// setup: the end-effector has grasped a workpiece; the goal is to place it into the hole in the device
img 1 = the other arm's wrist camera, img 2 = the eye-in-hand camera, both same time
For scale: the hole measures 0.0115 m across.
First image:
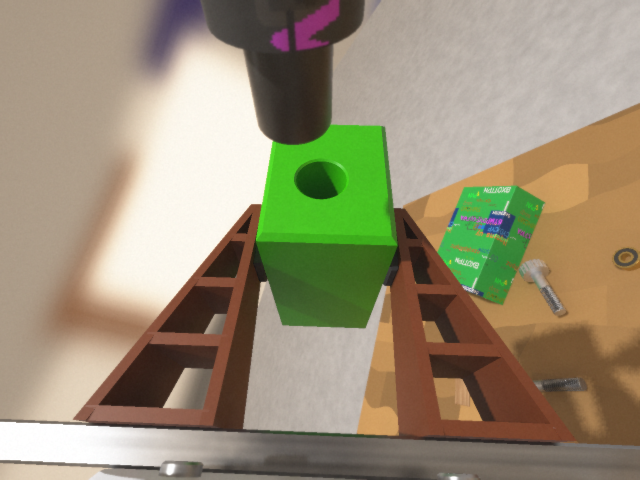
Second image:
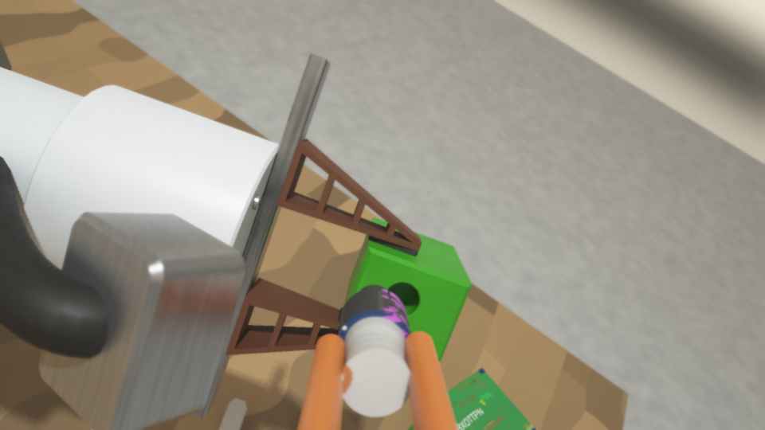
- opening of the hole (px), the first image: (321,178)
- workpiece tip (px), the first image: (294,121)
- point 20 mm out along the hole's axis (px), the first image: (321,97)
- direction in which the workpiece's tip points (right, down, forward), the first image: [0.01, 0.56, 0.83]
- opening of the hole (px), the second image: (402,300)
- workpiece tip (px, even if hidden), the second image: (373,302)
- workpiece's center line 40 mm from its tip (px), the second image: (375,362)
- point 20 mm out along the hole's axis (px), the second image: (403,322)
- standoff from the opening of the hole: 2.31 cm
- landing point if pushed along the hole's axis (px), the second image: (375,279)
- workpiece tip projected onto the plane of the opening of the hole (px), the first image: (302,215)

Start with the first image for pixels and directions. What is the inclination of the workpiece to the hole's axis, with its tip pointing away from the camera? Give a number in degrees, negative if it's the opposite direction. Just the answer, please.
-2

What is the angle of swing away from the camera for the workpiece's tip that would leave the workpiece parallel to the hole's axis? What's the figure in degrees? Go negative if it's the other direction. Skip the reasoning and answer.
+2

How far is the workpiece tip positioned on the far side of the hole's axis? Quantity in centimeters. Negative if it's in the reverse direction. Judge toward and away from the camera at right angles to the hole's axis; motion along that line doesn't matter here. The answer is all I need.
-1.02

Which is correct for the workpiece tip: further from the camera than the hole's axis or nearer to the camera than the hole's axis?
nearer

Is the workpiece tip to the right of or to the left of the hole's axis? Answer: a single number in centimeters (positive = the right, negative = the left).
-0.44

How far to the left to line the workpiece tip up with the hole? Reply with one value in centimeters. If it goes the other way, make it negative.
-0.44

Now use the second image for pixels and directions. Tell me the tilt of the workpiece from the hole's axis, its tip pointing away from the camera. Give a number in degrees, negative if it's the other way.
0
